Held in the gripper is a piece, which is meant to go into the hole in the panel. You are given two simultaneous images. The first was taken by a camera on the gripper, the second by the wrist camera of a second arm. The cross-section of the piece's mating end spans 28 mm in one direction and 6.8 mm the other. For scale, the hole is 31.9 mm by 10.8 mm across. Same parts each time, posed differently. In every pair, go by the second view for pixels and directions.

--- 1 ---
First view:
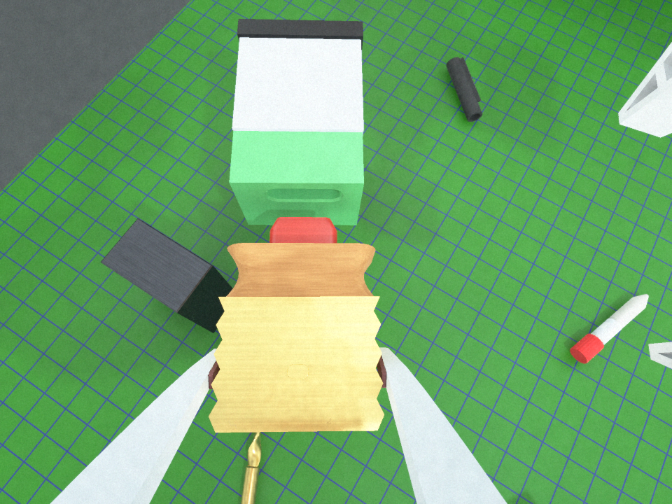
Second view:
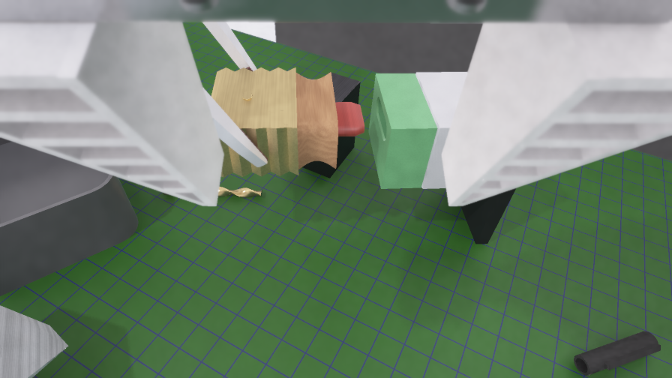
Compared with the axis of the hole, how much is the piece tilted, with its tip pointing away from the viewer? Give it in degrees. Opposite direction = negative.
0

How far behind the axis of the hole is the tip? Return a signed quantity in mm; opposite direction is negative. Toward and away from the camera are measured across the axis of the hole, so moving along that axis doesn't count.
0.0

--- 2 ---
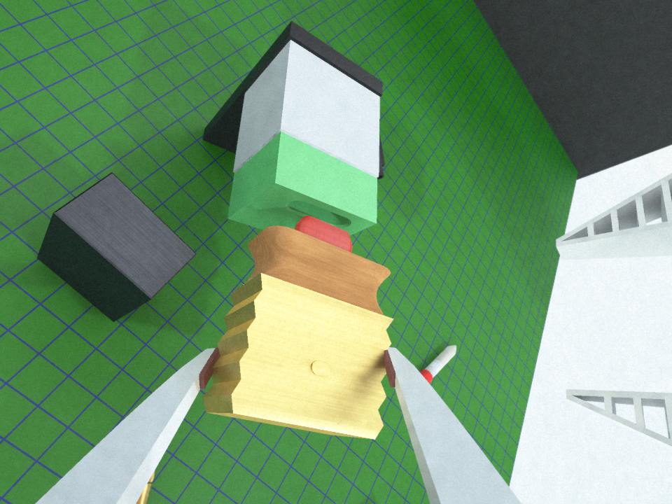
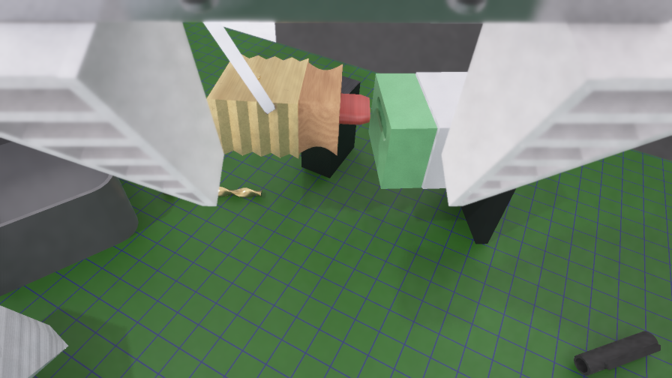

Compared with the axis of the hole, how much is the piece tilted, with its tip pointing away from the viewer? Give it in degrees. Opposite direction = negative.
-6

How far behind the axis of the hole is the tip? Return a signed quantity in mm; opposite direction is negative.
-3.5

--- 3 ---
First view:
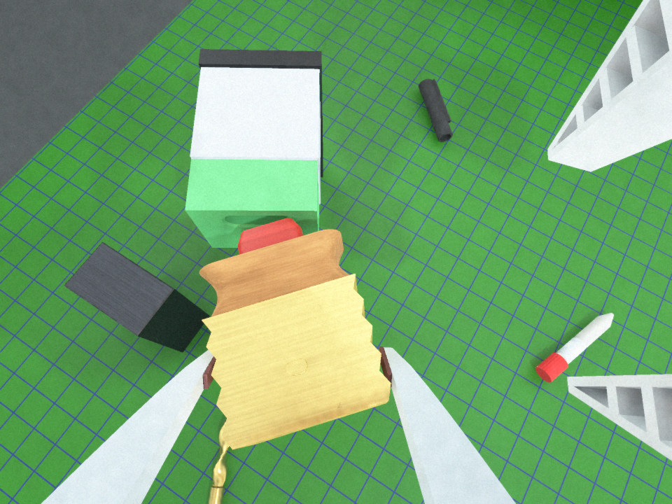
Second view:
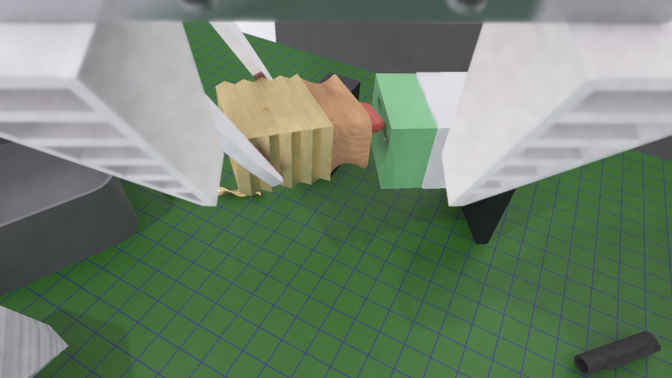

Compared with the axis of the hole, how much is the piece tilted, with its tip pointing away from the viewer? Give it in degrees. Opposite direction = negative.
15

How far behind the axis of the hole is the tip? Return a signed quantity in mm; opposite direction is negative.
-5.2

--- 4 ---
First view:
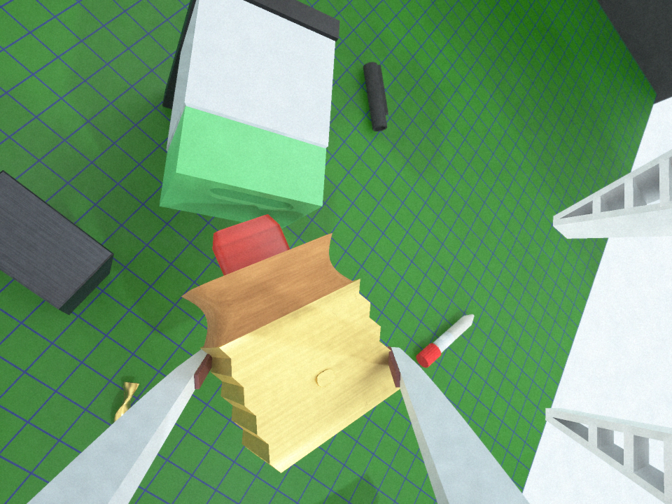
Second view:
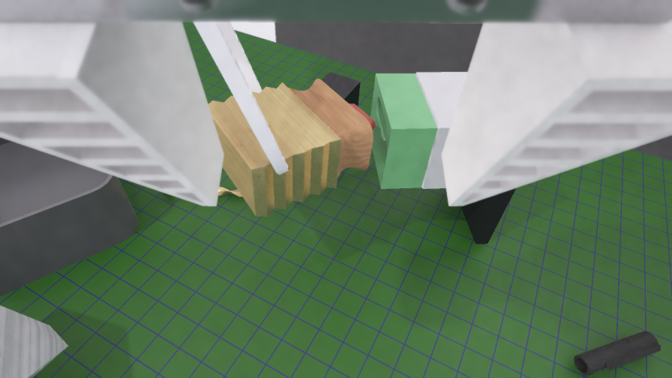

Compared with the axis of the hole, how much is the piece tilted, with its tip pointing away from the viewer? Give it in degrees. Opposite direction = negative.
26

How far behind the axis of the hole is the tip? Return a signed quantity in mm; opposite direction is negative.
2.5

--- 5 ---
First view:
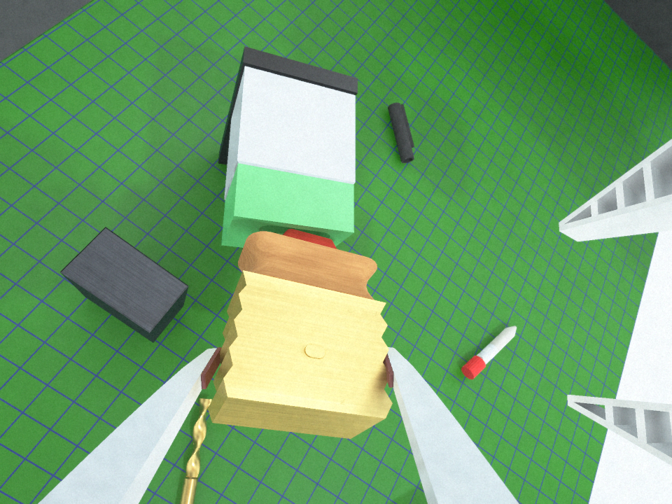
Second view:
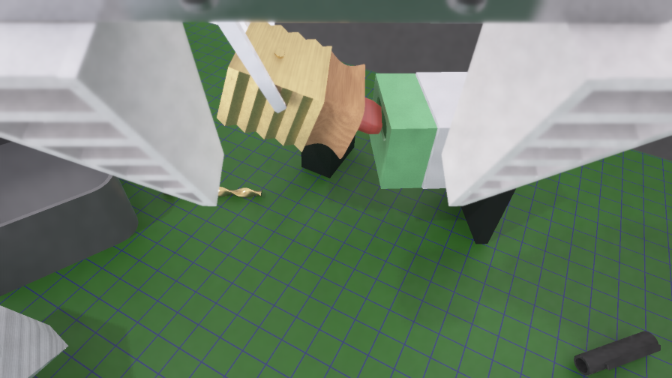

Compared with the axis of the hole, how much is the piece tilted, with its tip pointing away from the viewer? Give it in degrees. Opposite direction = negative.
5

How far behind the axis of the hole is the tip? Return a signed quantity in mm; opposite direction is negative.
-6.8
